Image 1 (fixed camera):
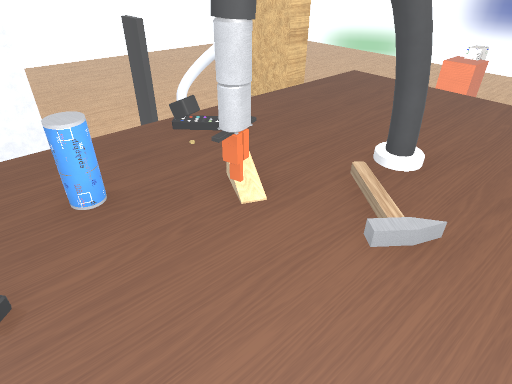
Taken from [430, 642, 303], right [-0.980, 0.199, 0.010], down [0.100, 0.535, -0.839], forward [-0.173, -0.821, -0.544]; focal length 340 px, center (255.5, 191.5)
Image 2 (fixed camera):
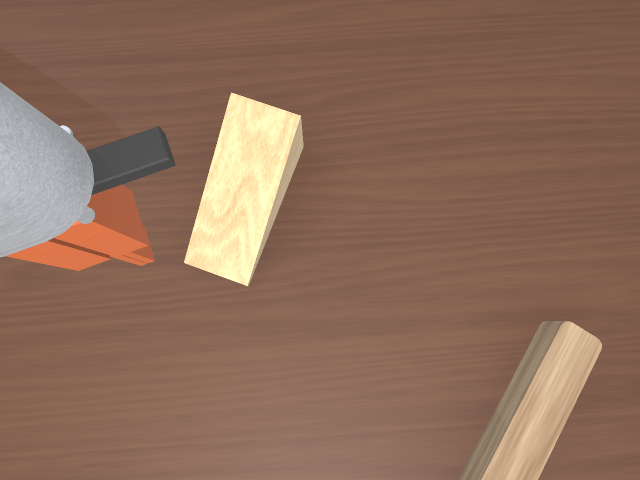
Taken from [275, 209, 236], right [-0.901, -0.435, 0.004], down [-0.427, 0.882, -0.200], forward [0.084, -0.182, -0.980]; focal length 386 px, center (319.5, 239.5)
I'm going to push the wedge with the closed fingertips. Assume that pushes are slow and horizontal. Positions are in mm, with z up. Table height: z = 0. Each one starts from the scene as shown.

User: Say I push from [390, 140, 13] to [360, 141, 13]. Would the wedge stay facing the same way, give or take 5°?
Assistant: No

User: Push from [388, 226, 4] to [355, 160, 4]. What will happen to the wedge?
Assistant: It slides, and turns counterclockwise by about 30° (seen from above).

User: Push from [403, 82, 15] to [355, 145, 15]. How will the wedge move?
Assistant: It slides along with almost no turn.

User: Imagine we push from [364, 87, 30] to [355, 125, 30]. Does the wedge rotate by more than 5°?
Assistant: No.
